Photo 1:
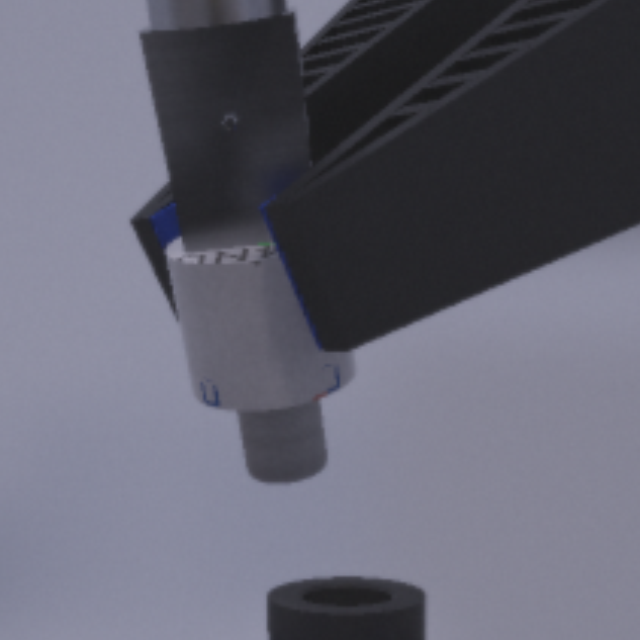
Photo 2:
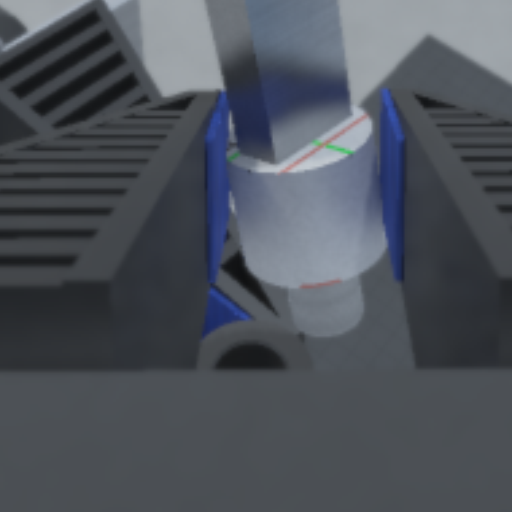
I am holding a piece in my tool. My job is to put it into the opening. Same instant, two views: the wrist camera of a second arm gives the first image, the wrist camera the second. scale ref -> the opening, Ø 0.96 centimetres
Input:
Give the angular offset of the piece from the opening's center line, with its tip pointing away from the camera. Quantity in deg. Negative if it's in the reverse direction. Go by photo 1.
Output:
+17.1
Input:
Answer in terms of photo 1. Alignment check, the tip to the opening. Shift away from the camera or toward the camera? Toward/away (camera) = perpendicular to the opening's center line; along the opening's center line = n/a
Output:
toward
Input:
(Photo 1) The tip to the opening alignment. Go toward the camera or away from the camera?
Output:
toward
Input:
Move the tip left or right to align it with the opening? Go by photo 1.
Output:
right
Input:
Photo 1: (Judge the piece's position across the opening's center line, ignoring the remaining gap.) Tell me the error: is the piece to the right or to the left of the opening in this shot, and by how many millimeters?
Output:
To the left, 6.2 millimeters
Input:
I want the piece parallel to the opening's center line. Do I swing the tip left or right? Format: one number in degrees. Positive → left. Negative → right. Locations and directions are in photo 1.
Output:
+7.1
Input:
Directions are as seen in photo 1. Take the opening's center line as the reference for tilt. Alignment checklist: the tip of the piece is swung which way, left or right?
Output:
right
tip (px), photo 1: [287, 466]
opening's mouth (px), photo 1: [346, 594]
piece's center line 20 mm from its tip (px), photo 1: [260, 286]
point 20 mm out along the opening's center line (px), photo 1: [346, 401]
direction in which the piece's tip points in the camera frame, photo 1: [0.12, 0.87, 0.49]
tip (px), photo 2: [328, 314]
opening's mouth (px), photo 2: [249, 373]
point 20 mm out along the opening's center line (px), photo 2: [244, 272]
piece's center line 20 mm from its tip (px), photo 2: [303, 171]
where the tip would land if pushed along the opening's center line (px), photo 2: [327, 374]
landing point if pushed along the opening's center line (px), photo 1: [289, 577]
